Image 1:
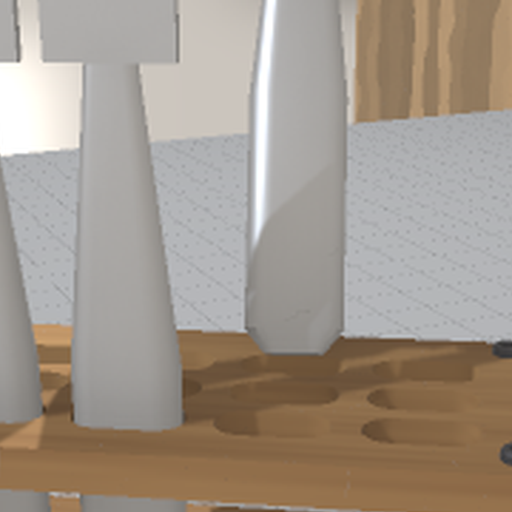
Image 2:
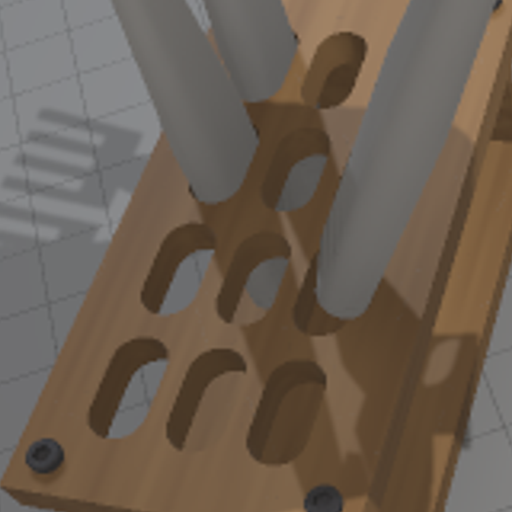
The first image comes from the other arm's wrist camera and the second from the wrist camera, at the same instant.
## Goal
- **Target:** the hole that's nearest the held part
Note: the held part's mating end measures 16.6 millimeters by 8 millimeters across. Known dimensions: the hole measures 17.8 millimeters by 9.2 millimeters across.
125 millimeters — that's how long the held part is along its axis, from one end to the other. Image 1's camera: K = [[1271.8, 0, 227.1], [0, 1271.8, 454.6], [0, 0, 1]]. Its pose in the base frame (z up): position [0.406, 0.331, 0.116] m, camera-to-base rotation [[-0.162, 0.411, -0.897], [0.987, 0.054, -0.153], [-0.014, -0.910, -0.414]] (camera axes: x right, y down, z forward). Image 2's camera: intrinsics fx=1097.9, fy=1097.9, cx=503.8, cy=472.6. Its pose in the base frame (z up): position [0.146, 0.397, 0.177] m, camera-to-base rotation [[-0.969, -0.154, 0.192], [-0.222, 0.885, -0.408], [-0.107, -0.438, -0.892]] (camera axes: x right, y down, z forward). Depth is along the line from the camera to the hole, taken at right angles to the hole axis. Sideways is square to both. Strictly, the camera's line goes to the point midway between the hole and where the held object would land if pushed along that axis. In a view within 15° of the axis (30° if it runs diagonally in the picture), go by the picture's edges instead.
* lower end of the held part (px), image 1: (293, 354)
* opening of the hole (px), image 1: (292, 365)
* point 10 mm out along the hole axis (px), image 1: (293, 307)
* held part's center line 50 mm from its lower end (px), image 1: (299, 57)
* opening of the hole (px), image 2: (330, 287)
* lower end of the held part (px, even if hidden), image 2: (339, 283)
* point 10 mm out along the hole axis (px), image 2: (313, 246)
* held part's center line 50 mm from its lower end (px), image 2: (432, 56)
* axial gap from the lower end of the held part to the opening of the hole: 1 mm
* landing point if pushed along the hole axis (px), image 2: (341, 288)
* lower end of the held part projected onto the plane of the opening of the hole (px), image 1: (293, 361)

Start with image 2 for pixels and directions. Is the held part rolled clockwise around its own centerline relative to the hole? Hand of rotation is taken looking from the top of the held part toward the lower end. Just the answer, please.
no

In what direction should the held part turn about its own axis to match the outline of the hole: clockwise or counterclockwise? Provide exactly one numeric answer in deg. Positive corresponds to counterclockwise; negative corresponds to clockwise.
-12

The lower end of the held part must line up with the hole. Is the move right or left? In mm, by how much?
left, 2 mm

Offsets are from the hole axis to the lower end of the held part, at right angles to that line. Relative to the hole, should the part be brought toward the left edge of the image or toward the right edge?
It should be brought toward the left edge.

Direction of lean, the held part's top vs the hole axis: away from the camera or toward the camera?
toward

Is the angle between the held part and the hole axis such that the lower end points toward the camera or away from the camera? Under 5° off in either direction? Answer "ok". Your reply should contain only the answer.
away

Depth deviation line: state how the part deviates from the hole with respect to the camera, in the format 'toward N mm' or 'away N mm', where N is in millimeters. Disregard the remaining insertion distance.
toward 1 mm

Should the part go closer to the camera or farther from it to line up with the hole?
Farther
